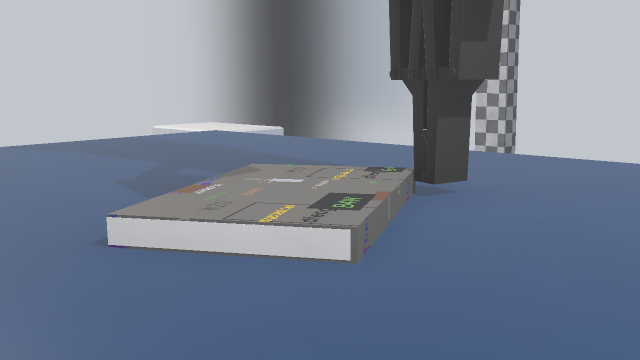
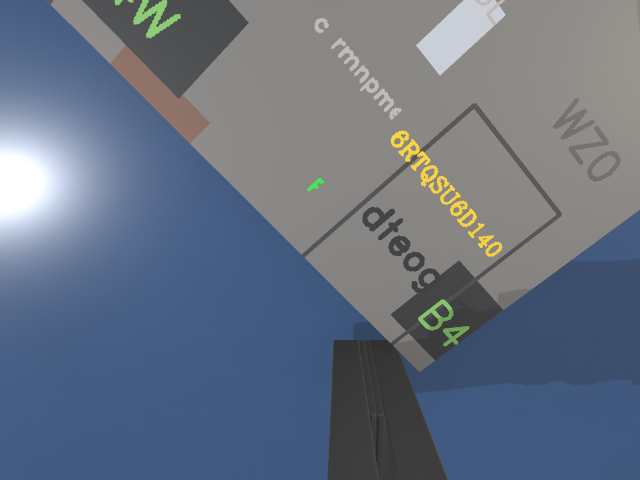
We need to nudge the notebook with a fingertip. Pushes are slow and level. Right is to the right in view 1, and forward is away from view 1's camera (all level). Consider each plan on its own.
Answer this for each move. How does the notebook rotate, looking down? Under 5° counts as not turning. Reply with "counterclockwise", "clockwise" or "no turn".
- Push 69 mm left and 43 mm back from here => counterclockwise
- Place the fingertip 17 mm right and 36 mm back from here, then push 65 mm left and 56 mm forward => counterclockwise
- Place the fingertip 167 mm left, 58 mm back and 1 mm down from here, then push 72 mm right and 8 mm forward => no turn
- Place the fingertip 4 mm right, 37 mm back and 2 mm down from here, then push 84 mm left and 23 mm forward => counterclockwise
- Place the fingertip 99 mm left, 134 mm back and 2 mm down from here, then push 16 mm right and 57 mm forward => no turn
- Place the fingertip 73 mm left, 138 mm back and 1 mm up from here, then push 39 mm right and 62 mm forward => counterclockwise
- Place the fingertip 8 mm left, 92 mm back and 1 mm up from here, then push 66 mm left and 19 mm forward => clockwise
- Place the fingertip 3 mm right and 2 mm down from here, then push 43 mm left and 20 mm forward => counterclockwise
